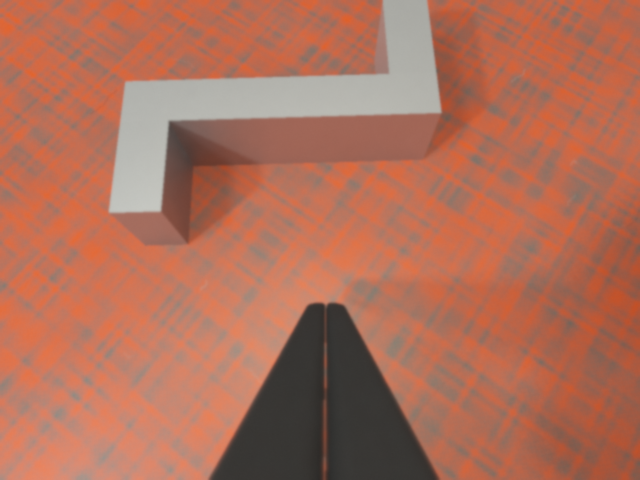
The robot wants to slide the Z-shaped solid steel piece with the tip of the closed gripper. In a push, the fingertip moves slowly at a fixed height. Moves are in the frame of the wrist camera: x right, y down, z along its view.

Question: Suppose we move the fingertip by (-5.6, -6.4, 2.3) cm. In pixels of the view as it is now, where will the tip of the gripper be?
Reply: (158, 110)

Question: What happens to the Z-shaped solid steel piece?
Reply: It slides, and turns clockwise by about 25° (seen from above).

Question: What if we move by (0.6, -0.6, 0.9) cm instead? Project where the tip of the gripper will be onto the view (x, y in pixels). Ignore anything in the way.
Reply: (343, 285)

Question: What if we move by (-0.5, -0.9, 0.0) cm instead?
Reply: (309, 277)

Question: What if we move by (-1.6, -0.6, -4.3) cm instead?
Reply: (246, 308)
